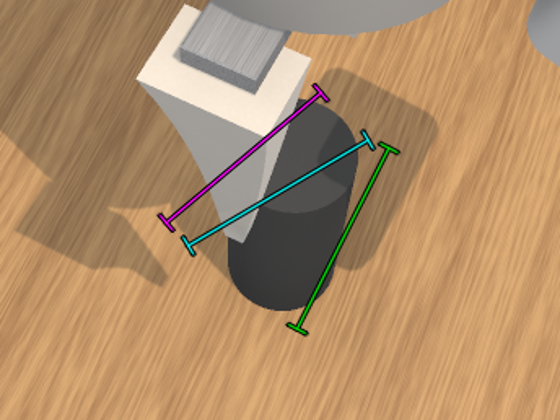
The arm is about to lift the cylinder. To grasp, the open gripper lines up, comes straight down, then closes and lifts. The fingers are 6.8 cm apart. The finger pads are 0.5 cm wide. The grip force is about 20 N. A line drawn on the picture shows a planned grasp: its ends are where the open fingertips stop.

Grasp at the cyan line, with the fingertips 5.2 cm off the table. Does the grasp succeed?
Yes
